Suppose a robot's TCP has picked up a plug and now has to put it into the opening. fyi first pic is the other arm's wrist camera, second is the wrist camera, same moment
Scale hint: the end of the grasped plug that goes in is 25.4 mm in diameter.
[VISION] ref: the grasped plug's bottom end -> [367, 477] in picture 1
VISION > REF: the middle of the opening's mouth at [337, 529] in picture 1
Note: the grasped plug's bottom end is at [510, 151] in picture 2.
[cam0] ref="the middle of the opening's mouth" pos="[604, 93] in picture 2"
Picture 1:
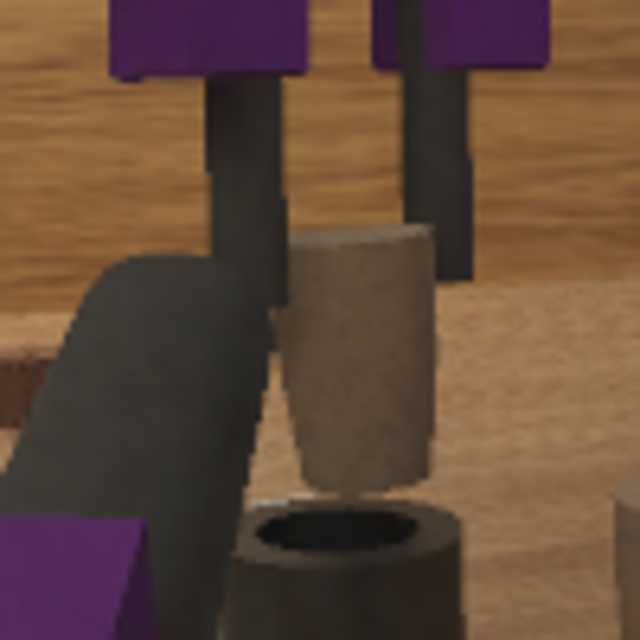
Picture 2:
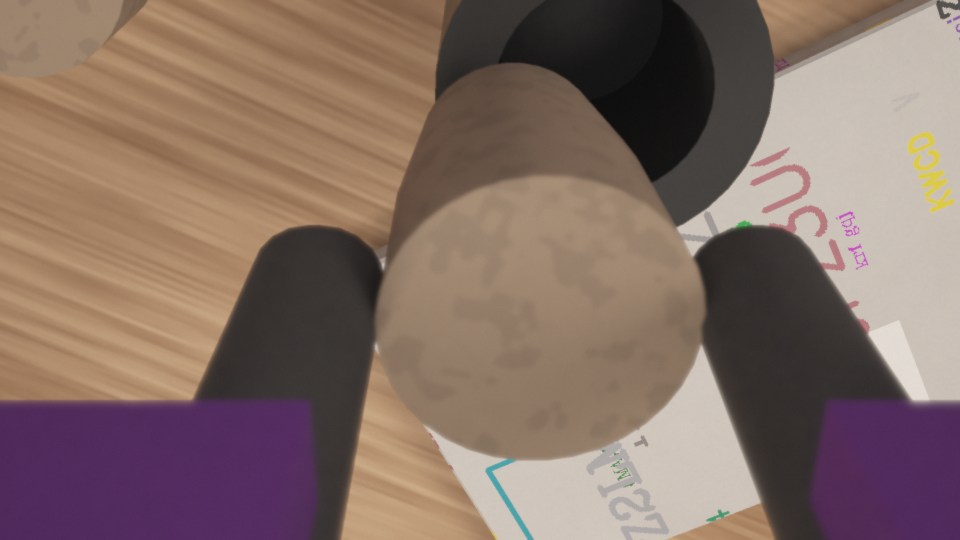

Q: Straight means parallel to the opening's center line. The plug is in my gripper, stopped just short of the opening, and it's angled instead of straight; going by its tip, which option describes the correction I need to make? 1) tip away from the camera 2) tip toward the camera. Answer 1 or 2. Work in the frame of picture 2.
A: 1

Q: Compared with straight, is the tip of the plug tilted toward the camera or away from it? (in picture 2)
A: The tip is tilted 2° toward the camera.

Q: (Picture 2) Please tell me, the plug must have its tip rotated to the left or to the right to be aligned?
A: To the right.

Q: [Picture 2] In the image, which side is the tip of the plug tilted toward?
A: Left

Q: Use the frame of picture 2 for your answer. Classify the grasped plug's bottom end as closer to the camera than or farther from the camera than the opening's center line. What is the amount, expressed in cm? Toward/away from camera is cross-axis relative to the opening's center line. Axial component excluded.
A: 0.27 cm farther

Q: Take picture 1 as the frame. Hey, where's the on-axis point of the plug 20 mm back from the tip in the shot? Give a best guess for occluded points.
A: [357, 355]

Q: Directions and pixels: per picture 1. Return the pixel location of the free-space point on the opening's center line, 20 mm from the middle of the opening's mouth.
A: [332, 403]

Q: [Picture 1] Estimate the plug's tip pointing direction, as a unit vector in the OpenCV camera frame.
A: [0.07, 0.99, 0.15]

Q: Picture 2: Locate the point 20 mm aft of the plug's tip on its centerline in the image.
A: [523, 227]

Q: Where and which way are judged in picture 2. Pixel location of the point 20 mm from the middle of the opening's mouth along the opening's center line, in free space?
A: [625, 150]

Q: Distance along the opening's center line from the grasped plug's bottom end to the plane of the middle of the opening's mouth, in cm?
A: 0.53 cm

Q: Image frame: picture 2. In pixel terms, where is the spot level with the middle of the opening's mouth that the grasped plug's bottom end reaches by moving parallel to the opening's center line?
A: [509, 136]

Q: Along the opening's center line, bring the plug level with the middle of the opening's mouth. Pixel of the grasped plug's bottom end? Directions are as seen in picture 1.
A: [368, 509]

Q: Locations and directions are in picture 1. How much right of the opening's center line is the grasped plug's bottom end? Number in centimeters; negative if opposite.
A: 0.51

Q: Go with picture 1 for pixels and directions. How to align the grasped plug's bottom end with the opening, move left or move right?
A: Left
